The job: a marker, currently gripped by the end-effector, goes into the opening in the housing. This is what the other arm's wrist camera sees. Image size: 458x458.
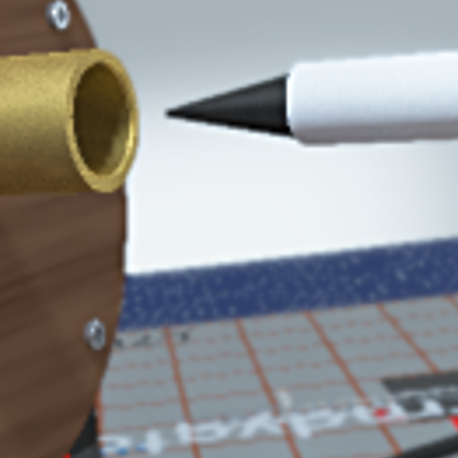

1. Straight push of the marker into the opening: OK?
Yes. It's lined up and straight, so guide it straight in.
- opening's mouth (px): x=104, y=120
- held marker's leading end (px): x=165, y=113
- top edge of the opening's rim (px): x=100, y=64
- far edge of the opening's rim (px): x=132, y=118
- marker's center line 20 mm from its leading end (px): x=297, y=105
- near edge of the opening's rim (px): x=74, y=122
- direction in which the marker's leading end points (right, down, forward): [-0.83, 0.10, 0.55]
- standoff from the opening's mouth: 10.5 mm
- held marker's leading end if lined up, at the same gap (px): x=168, y=116
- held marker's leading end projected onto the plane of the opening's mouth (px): x=100, y=117
